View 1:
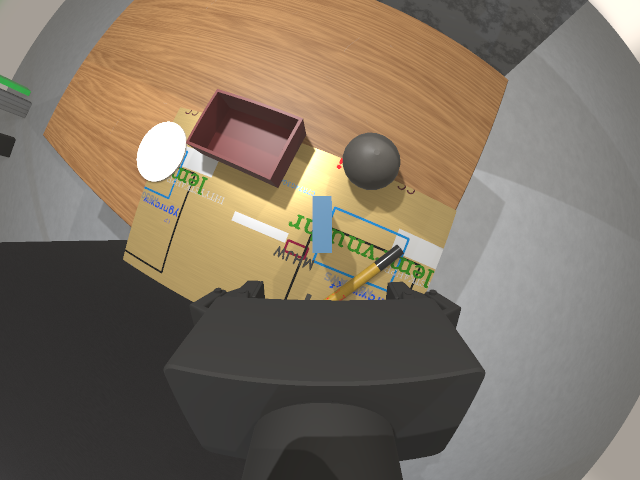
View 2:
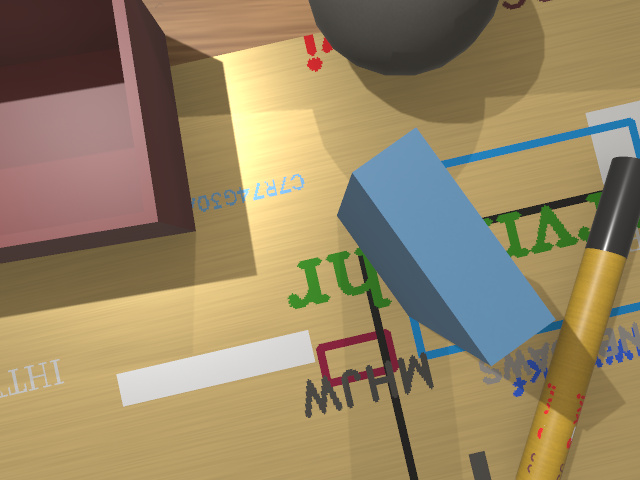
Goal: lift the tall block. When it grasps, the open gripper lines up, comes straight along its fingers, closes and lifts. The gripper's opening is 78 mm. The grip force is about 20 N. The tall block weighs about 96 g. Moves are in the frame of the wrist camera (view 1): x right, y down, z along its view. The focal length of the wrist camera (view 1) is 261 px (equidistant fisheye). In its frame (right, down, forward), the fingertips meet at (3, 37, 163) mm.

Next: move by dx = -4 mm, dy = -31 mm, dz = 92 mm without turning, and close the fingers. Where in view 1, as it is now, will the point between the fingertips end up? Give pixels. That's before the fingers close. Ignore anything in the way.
(319, 245)

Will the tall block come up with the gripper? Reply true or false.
true

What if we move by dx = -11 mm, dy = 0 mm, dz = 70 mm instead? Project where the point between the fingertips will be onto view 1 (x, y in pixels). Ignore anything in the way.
(311, 280)

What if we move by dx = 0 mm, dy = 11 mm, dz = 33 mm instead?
(324, 302)

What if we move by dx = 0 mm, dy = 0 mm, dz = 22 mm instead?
(324, 290)

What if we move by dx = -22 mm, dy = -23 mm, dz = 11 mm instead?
(291, 260)
